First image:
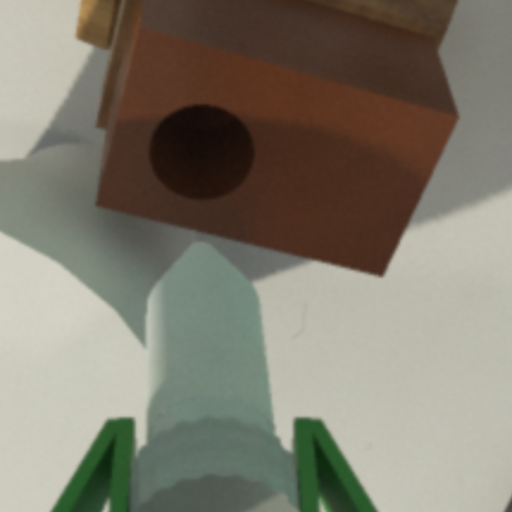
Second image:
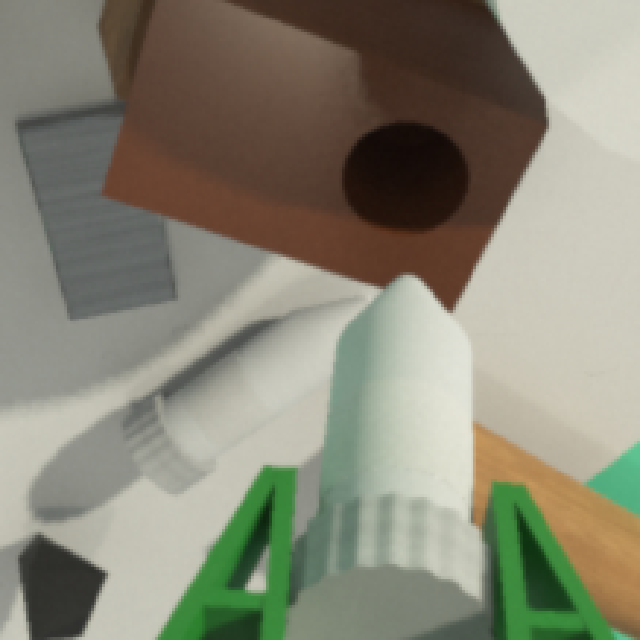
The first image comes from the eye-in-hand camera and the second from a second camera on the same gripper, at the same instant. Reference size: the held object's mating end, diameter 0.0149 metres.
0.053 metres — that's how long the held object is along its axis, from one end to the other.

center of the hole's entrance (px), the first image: [201, 153]
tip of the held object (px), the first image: [200, 252]
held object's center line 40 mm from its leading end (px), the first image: [211, 448]
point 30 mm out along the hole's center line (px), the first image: [199, 263]
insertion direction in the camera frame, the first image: [0.00, -0.71, 0.71]
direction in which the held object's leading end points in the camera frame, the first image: [-0.04, -0.71, 0.71]
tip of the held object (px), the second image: [407, 288]
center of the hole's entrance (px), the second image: [405, 180]
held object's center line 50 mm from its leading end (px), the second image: [389, 608]
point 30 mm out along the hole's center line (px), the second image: [406, 317]
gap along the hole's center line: 25.8 mm
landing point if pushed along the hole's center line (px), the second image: [405, 173]
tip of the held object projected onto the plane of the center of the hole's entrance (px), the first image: [202, 159]

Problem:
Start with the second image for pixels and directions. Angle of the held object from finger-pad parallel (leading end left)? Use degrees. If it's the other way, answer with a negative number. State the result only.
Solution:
-2

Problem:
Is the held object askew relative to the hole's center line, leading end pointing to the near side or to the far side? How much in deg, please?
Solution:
0 degrees

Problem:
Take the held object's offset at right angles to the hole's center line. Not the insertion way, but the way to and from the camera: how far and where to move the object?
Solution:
1.0 mm farther from the camera

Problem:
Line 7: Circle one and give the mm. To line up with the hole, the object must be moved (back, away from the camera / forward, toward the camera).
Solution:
Back, away from the camera, 1.0 mm

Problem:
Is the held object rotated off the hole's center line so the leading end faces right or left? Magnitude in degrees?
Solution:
right, 2 degrees

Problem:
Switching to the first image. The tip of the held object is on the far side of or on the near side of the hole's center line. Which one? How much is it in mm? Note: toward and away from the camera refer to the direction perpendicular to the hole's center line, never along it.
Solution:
far side, 1.0 mm
